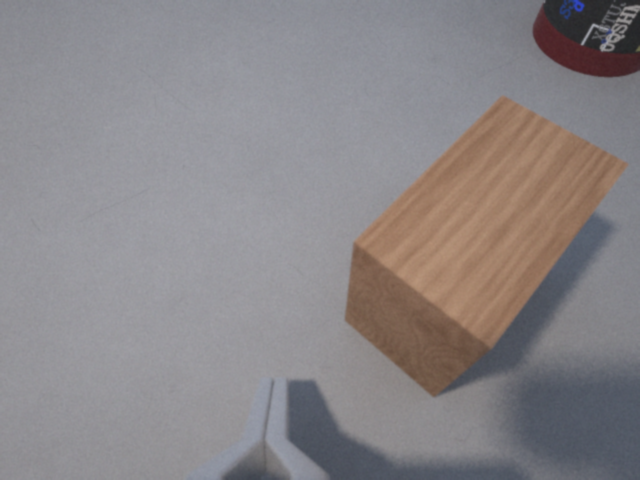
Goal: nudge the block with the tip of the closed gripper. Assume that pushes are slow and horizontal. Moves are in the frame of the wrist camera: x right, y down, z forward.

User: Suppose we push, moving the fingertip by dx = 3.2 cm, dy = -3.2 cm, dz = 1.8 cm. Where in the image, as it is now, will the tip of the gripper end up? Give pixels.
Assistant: (365, 291)

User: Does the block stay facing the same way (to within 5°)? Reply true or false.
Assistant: false

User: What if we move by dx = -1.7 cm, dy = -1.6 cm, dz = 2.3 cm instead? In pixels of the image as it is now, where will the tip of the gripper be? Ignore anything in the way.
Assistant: (237, 329)

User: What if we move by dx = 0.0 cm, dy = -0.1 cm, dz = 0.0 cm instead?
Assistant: (274, 391)
